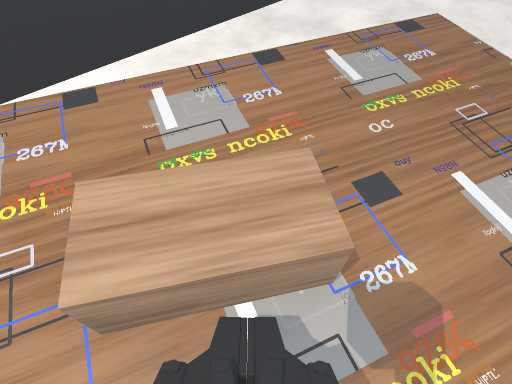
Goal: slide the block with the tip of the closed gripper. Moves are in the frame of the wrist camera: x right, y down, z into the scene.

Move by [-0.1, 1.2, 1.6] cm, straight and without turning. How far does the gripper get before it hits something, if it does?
All the way
